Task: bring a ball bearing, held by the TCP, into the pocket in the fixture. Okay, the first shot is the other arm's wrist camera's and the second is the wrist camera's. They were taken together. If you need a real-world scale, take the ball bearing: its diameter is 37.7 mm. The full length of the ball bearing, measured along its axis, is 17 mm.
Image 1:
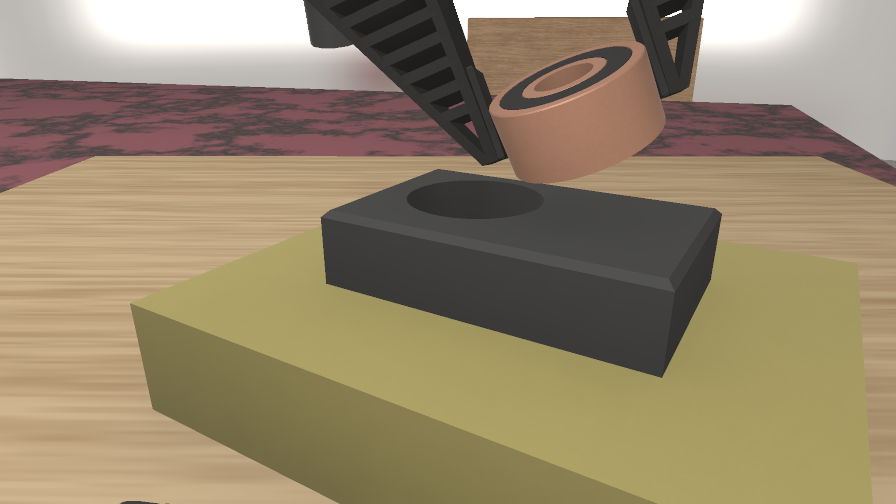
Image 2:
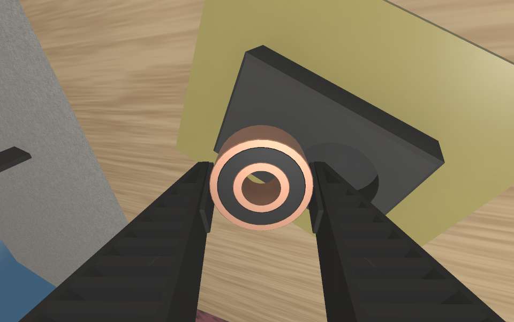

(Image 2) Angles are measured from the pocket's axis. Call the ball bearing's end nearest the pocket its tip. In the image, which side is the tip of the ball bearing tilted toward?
Left
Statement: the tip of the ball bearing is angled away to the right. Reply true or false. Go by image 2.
false
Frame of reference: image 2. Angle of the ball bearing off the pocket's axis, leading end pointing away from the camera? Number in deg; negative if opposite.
17
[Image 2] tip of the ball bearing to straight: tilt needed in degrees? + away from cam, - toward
-17°
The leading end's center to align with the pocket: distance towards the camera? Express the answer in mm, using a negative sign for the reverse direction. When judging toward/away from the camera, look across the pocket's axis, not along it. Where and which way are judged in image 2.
-0.6
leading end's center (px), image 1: (586, 143)
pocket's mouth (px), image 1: (475, 197)
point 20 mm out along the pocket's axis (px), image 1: (476, 125)
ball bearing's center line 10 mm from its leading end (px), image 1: (573, 106)
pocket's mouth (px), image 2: (333, 179)
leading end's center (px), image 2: (261, 168)
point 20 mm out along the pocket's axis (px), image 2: (324, 207)
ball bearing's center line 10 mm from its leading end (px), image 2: (261, 179)
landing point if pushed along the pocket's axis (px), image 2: (275, 149)
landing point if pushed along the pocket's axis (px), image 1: (580, 212)
